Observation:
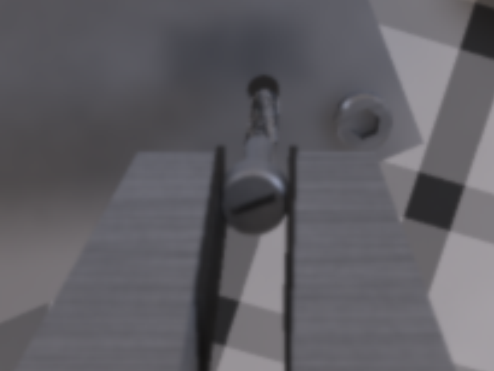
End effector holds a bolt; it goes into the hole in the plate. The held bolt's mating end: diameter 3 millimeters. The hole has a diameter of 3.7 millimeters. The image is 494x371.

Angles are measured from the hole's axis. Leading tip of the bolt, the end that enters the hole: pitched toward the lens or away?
Toward the lens

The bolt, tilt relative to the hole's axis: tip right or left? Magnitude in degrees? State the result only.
7° right

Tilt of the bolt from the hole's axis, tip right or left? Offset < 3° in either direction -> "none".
right

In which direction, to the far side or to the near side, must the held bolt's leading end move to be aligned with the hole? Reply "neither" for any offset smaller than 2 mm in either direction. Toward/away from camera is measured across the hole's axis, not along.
neither

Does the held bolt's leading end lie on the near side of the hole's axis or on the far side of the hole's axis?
near side
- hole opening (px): [263, 91]
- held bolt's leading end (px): [265, 103]
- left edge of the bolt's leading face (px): [251, 106]
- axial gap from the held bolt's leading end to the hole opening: 8.1 mm
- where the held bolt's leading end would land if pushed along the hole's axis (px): [261, 80]
